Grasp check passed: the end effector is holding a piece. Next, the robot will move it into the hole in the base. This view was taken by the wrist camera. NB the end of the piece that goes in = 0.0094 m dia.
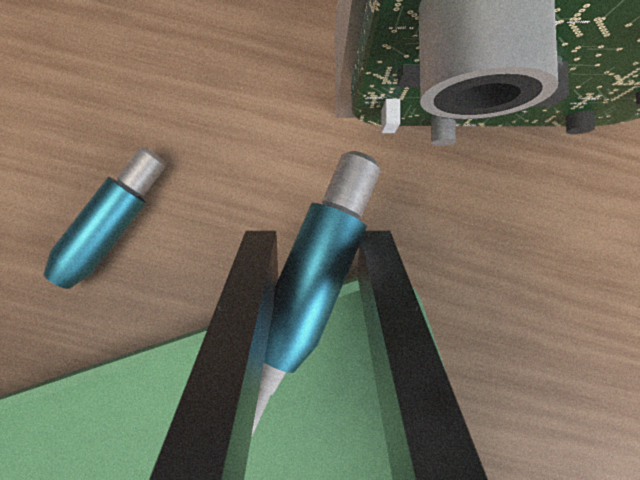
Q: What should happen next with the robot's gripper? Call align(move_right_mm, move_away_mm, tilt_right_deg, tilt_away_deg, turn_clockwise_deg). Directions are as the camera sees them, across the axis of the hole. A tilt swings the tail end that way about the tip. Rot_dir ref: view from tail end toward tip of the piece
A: align(21.9, -26.5, 22, 6, 0)
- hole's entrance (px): (485, 96)
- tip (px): (363, 157)
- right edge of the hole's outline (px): (520, 93)
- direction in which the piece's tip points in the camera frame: [0.39, -0.92, 0.09]
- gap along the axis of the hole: 1.4 mm
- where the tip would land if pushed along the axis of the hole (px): (363, 151)
